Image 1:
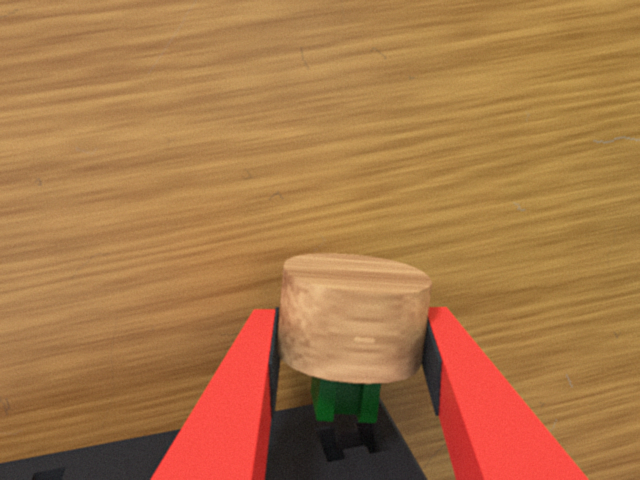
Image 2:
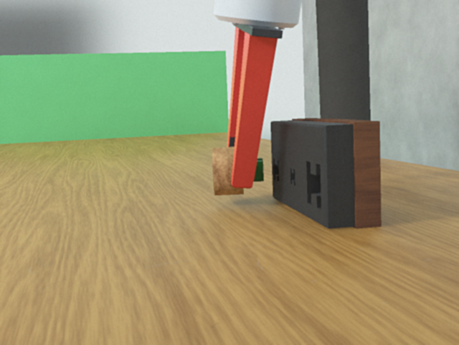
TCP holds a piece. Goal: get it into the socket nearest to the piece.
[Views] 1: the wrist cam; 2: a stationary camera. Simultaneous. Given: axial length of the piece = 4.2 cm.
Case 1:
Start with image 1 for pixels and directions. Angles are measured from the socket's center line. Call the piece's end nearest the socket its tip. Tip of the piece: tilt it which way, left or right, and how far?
12° to the right

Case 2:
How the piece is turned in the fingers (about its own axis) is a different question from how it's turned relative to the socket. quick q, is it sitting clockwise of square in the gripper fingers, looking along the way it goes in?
no

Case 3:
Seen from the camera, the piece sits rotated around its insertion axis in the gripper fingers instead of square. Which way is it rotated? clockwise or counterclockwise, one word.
counterclockwise

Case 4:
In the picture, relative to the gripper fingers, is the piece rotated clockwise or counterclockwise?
It's rotated counterclockwise.

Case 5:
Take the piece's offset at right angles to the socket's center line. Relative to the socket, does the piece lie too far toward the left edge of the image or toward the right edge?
It lies too far toward the left edge.

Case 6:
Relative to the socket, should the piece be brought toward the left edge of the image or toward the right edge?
It should be brought toward the right edge.

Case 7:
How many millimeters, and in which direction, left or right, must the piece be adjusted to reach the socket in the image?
1.7 mm, right

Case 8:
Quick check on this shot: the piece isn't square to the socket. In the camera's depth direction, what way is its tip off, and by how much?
Toward the camera, 2°

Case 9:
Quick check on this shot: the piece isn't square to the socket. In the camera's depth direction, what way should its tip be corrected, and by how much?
Away from the camera, 2°

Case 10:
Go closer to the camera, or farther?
Farther.

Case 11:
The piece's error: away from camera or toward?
Toward the camera.

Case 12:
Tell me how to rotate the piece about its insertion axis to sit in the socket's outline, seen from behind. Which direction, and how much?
Counterclockwise, 4 degrees
